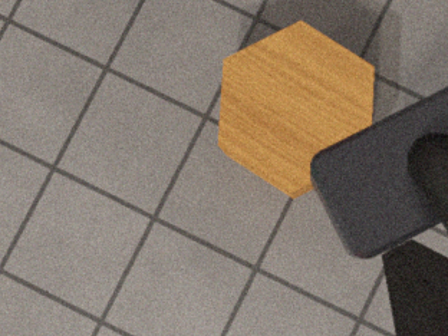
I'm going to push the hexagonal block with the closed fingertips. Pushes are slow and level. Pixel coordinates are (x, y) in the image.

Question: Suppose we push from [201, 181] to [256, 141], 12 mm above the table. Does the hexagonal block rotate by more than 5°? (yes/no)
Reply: no
